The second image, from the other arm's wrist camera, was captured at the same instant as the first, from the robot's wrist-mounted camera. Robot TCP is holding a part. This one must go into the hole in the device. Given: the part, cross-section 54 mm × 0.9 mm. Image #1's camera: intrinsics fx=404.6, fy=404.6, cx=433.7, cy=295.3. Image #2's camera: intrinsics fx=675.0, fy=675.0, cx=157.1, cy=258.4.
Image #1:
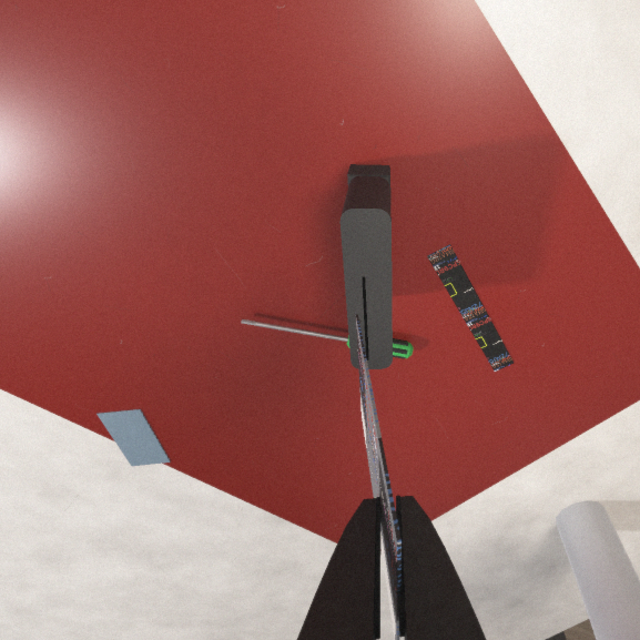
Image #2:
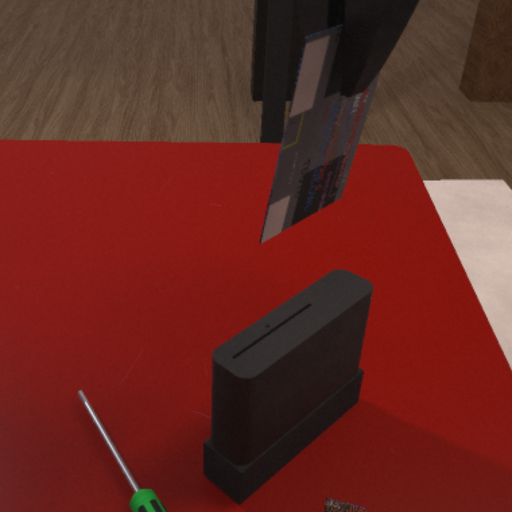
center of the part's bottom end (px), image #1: (359, 368)
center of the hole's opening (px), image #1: (365, 321)
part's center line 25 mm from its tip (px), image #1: (367, 414)
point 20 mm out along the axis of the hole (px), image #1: (364, 344)
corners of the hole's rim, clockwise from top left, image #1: (361, 278), (365, 277), (369, 359), (366, 359)
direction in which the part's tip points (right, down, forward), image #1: [-0.26, -0.50, 0.82]
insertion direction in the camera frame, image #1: [-0.11, -0.52, 0.85]
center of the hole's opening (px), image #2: (273, 329)
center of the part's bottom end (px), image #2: (302, 219)
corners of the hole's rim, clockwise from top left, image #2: (232, 356), (308, 303), (311, 305), (235, 358)
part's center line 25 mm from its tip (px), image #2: (315, 170)
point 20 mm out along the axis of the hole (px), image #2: (276, 295)
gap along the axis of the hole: 53.5 mm
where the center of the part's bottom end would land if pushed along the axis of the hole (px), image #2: (292, 317)
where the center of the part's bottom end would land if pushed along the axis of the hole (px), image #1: (364, 300)
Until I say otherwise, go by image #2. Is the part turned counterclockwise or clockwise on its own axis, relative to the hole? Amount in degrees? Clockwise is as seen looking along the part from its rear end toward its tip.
0°
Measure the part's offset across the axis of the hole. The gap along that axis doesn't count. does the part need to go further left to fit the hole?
yes
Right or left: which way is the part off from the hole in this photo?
It's off to the right.
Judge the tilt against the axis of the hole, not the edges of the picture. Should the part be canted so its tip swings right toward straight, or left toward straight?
Right
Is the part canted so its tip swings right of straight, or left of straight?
Left
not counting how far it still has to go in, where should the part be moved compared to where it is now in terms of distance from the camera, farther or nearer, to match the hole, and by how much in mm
nearer, 10.6 mm
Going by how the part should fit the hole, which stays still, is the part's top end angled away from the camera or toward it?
The top end is angled 5 degrees toward the camera.
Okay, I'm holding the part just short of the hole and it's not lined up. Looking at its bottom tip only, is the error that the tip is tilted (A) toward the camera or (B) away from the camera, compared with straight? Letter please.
B
